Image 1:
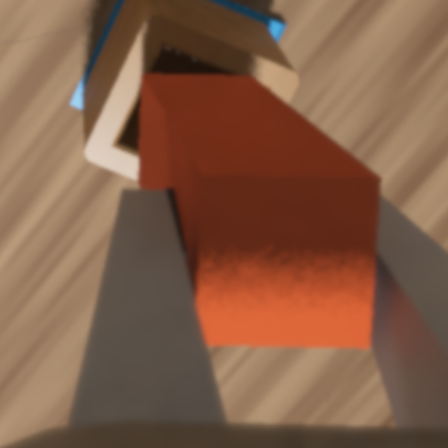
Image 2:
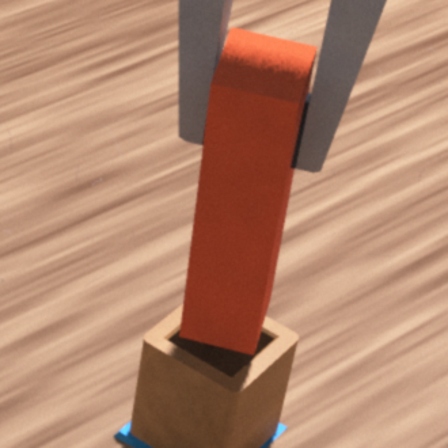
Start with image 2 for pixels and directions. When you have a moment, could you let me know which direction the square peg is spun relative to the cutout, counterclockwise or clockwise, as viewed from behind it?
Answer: Counterclockwise

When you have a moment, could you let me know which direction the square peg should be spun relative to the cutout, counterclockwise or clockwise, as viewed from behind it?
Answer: Clockwise

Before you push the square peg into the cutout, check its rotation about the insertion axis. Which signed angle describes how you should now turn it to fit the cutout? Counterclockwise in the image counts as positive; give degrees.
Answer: -22°

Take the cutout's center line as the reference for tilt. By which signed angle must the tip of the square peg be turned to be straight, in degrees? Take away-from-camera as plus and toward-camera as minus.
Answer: -9°

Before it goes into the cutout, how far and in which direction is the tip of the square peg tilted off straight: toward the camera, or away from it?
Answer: 9° away from the camera

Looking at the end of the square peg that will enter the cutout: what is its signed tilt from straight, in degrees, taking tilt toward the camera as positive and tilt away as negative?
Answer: -9°
